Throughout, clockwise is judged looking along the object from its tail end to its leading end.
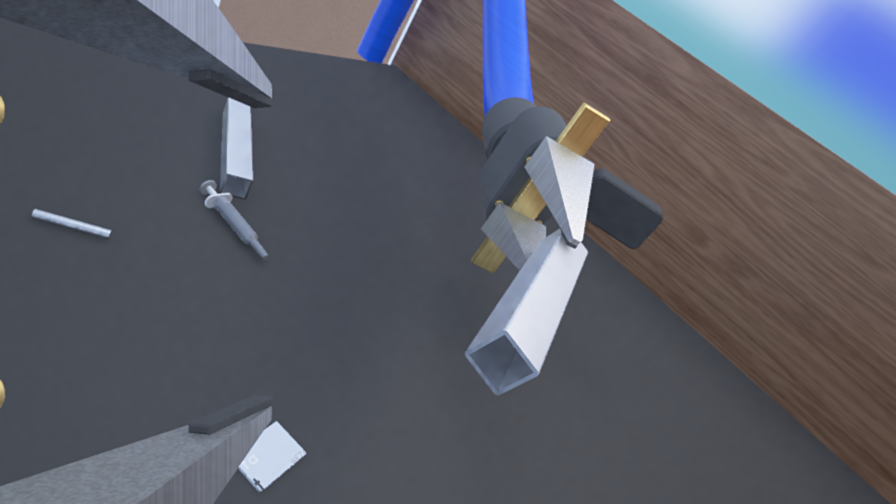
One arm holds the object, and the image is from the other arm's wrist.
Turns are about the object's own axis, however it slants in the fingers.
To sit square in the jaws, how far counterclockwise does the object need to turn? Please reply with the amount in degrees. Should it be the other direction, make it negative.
-18
